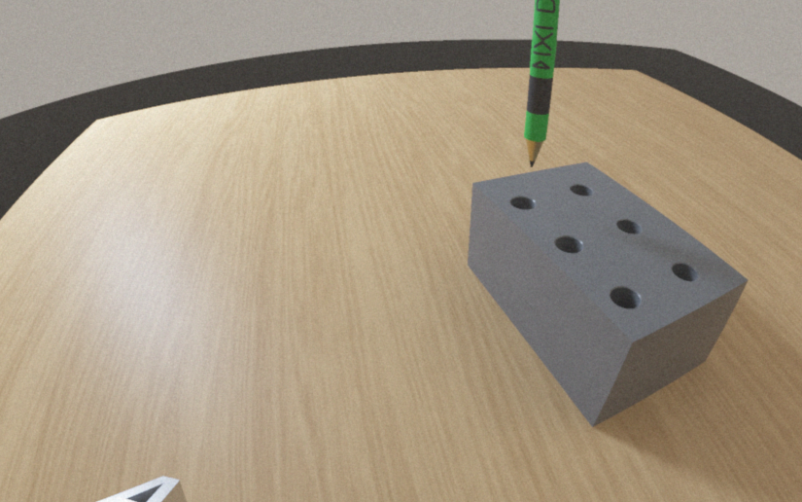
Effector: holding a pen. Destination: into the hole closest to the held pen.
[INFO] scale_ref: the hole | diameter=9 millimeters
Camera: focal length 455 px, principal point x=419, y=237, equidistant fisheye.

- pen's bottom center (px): x=531, y=167
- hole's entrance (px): x=523, y=202
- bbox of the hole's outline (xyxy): [510, 196, 535, 209]
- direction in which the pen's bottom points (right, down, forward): [0.01, 0.82, 0.57]
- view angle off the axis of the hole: 61°
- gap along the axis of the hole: 0.0143 m
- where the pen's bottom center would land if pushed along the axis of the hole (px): x=526, y=203
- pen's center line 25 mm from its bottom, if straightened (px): x=539, y=96
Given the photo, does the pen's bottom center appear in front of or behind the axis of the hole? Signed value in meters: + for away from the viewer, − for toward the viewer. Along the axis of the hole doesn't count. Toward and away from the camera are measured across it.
-0.0002
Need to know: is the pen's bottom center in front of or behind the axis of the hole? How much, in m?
in front, 0.0002 m
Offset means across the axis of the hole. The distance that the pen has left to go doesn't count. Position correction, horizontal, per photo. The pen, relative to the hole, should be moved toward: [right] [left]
Left
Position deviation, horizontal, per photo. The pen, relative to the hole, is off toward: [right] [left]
Right
